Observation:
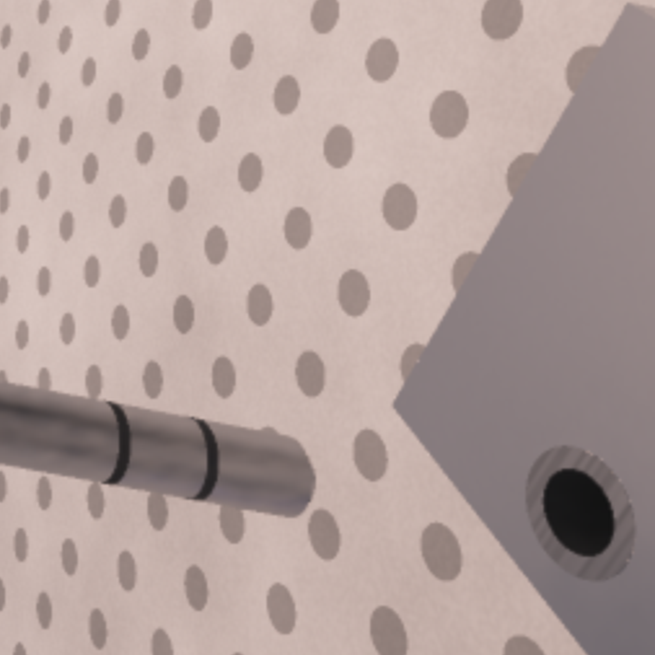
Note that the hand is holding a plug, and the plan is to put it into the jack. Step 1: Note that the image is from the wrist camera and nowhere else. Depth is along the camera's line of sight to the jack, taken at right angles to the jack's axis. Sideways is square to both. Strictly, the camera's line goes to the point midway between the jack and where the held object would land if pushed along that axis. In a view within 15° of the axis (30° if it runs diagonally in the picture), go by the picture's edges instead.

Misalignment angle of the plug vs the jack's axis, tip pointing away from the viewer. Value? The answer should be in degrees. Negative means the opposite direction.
-1
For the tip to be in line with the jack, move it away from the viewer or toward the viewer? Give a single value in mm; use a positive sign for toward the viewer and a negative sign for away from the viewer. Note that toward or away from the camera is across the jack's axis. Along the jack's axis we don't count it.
0.3
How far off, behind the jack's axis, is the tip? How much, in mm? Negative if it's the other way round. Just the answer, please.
0.3
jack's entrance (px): (578, 511)
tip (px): (298, 478)
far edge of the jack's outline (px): (543, 507)
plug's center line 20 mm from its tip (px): (71, 435)
